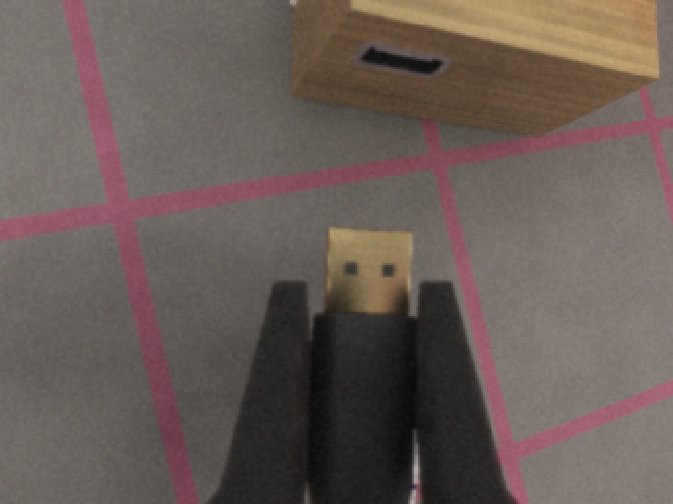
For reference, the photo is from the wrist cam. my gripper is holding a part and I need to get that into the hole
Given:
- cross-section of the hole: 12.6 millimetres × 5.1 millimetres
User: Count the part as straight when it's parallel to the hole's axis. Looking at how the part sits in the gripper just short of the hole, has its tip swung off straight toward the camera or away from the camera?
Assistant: Its tip has swung 3° toward the camera.

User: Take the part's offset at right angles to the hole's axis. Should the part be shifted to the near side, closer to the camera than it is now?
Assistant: No

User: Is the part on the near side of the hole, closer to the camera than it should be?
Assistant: Yes

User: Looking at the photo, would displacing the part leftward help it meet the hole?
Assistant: No

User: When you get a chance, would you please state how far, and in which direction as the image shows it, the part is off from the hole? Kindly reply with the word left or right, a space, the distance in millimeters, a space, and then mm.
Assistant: left 4.8 mm
